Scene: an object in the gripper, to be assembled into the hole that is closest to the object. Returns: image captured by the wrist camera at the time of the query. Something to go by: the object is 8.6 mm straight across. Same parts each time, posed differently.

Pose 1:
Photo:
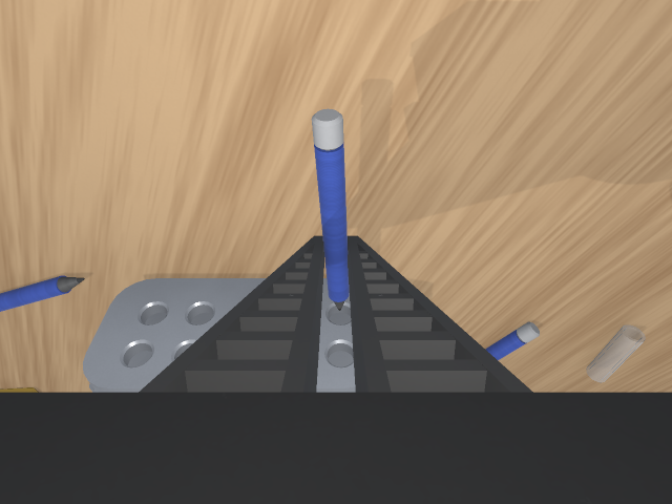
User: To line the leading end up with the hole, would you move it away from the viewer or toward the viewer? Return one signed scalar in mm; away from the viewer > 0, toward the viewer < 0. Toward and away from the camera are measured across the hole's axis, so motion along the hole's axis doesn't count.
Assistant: -1

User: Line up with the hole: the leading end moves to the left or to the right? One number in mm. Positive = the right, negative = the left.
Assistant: 0

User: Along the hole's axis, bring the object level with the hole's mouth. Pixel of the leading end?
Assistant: [339, 310]

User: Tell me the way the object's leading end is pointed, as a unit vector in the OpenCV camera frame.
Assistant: [0.05, 0.69, 0.73]

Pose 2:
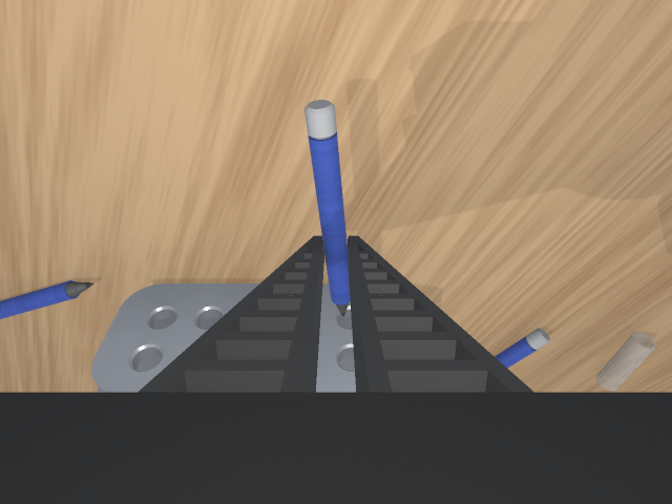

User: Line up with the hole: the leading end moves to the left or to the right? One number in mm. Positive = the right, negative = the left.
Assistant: 3

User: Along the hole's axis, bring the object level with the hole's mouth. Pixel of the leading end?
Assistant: [343, 317]

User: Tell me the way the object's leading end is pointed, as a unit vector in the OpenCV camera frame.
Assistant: [0.09, 0.75, 0.65]

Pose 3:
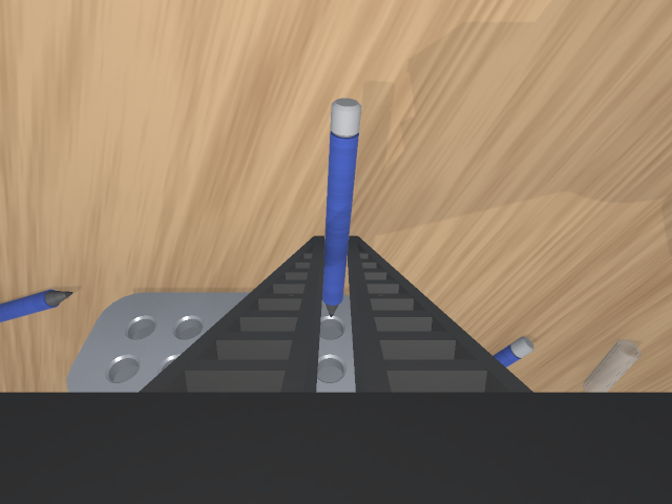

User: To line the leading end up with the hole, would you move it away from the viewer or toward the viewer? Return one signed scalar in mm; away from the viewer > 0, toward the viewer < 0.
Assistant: -3

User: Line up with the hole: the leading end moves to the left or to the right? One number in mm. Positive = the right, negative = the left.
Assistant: 0

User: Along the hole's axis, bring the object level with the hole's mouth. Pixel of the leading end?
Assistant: [331, 322]

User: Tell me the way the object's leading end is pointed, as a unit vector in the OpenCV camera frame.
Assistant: [-0.06, 0.77, 0.64]

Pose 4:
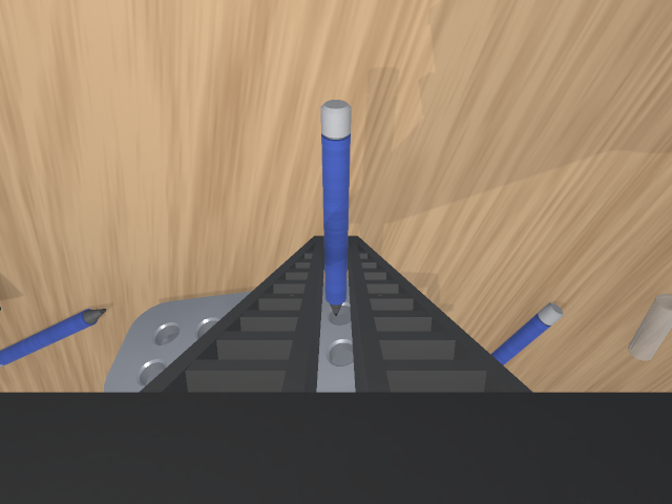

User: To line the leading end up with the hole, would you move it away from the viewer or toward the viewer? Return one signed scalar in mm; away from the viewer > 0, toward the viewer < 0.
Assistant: 2

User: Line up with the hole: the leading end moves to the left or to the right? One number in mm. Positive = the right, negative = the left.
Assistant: 2

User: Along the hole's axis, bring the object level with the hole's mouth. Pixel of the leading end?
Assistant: [336, 317]

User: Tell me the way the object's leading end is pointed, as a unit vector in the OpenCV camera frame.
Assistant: [0.00, 0.75, 0.66]

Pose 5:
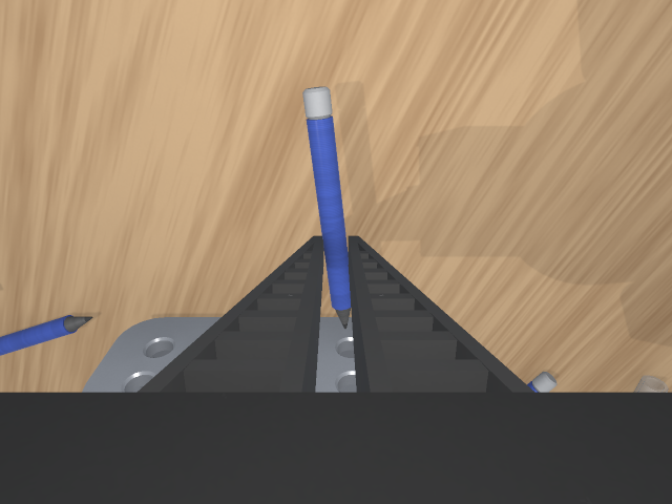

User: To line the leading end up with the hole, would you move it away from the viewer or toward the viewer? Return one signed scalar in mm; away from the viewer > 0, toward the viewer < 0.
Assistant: 2

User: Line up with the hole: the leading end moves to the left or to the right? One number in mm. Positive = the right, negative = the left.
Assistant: 2

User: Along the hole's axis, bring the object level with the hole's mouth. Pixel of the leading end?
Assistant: [345, 349]

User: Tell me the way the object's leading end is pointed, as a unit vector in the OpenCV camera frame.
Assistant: [0.11, 0.90, 0.42]

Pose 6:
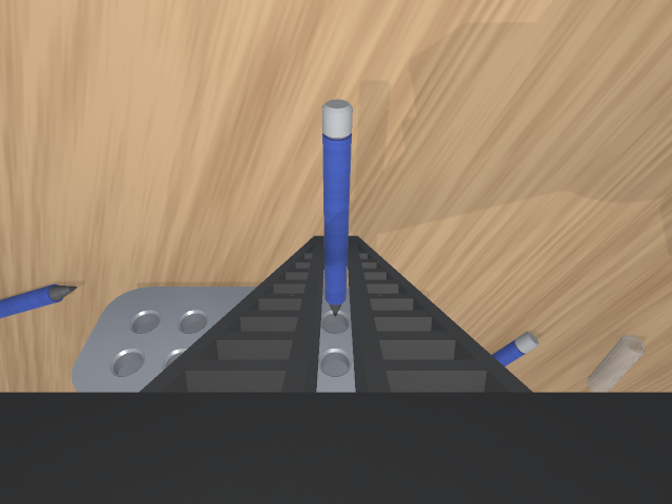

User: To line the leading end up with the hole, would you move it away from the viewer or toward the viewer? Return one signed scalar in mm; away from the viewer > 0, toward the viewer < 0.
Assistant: -2

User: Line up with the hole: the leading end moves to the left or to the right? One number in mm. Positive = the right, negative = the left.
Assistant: 0

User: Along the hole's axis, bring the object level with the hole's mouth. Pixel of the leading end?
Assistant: [335, 317]

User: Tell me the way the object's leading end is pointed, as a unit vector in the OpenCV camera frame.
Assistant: [-0.01, 0.75, 0.66]

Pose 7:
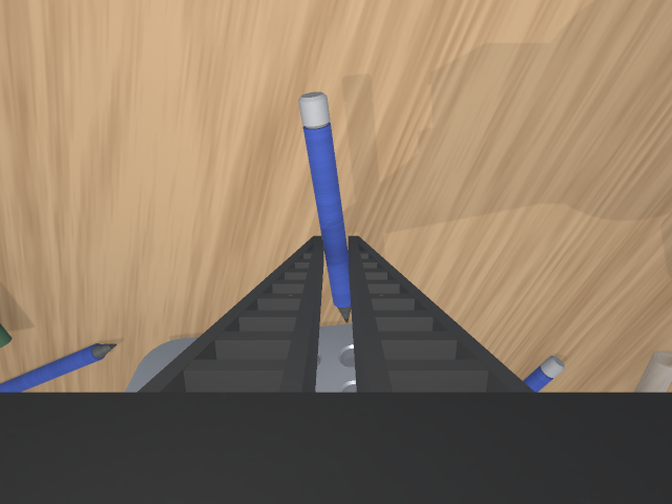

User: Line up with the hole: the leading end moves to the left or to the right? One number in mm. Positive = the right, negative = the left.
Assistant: 0

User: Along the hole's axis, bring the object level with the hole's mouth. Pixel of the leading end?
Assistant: [351, 355]

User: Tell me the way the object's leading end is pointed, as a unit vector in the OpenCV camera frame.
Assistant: [0.13, 0.83, 0.54]

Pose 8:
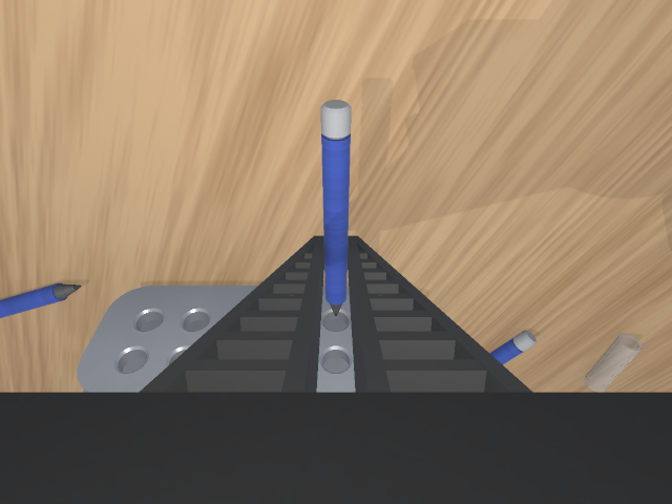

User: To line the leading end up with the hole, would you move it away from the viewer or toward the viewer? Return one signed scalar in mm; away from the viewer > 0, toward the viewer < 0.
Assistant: 0

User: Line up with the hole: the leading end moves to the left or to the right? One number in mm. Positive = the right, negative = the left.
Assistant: 0

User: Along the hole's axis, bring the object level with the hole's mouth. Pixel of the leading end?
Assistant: [336, 319]

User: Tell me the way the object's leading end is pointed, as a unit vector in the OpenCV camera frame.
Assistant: [0.00, 0.75, 0.66]
